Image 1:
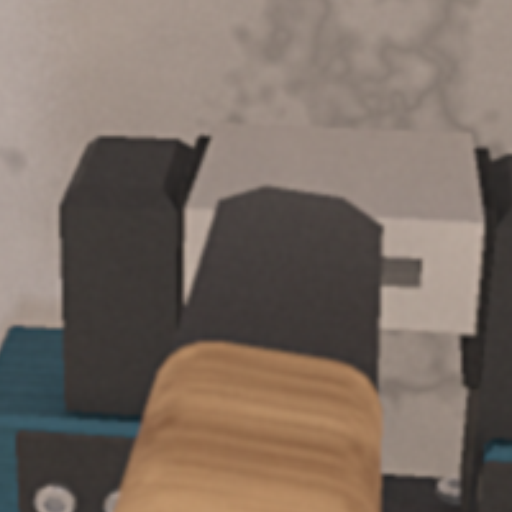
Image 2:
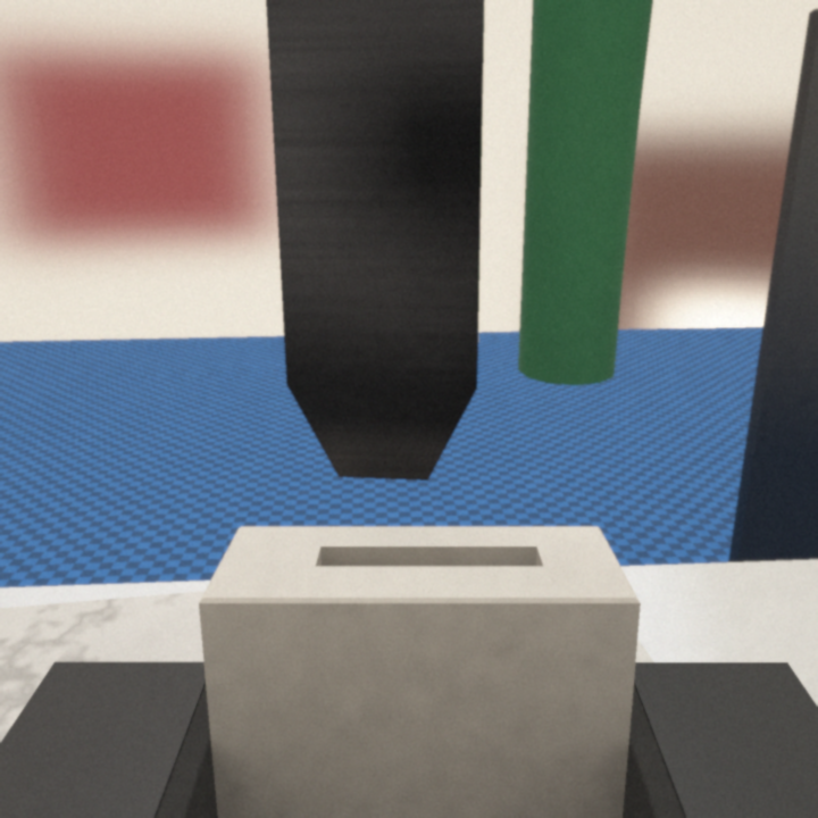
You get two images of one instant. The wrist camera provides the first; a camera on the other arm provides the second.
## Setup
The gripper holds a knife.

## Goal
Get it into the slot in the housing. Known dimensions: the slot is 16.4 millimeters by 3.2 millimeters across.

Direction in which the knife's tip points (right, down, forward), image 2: [0.01, 0.96, 0.28]
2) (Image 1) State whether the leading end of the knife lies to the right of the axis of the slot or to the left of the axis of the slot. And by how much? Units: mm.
4.3 mm left
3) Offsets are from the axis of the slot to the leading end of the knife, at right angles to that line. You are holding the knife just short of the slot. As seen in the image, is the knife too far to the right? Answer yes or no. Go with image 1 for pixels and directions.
No
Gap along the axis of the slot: 3.1 mm
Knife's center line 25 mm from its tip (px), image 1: (287,289)
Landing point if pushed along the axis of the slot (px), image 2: (384,511)
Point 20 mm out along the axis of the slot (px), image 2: (429,283)
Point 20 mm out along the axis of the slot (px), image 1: (330,345)
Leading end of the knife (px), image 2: (383,476)
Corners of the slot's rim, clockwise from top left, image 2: (320,546), (536,546), (543,566), (315,566)
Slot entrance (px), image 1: (338,269)
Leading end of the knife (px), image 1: (303,196)
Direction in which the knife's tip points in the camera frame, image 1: [0.13, -0.39, 0.91]
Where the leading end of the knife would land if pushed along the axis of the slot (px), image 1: (305,186)
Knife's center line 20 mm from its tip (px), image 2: (379,230)
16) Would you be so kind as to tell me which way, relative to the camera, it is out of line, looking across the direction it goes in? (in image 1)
Toward the camera
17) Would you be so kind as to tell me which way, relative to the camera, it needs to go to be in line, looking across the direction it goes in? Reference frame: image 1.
Away from the camera
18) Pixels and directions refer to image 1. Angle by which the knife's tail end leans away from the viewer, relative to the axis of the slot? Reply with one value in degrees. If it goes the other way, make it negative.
0.5
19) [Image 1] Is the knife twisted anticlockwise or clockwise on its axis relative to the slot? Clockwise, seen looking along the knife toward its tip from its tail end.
Clockwise
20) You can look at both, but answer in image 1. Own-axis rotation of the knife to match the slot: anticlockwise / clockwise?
Anticlockwise
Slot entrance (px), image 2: (428,556)
